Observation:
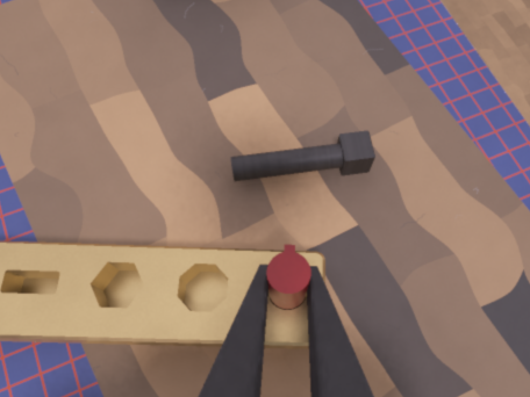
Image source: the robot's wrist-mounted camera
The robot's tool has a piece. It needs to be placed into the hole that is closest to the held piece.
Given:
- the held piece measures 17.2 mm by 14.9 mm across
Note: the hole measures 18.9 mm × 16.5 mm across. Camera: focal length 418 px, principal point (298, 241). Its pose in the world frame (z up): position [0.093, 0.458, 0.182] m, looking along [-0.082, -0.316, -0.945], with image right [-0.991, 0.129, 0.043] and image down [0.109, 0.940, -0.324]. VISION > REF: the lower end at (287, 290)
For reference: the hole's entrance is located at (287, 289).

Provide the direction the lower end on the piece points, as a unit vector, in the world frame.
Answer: [0.00, 0.00, -1.00]

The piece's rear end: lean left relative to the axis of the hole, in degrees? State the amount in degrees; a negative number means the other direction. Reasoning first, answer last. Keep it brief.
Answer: Lower end at (287, 290)
20 mm back along its center line: (288, 278)
If it were straight, that would be at (288, 278)
The difference has a component of 0.1 px left
At about 2.8 px/mm, that's 0.1 / 2.8 = 0.0 mm
Its rear end leans asin(0.0 / 20) = 0° that way
So: 0

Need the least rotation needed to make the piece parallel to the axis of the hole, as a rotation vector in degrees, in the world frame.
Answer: [0, 0, 0]

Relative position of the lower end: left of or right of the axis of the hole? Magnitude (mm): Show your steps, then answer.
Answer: Lower end at (287, 290), hole at (287, 289)
Gap along the axis ≈ 0.2 mm
Pushed straight in, it lands at (287, 290)
Its miss has a component of 0.1 px right
Scale that way ≈ 2.48 px/mm
Offset = 0.1 / 2.48 = 0.0 mm
So: 0.0 mm

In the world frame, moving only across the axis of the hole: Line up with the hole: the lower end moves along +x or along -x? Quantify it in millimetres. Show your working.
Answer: Move right ≈ 0.0 mm, along [-0.99, 0.13, 0.00]
Move down in the image ≈ -0.4 mm, along [0.13, 0.99, 0.00]
x: 0.0 × -0.99 + -0.4 × 0.13 = -0.1 mm
So: 0.1 mm -x

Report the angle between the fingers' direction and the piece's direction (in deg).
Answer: 47

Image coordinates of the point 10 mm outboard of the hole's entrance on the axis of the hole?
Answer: (287, 284)

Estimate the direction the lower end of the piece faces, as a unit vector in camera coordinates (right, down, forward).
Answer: [-0.04, 0.32, 0.95]

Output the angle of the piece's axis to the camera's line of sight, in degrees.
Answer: 12

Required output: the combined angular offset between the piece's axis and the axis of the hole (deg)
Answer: 0
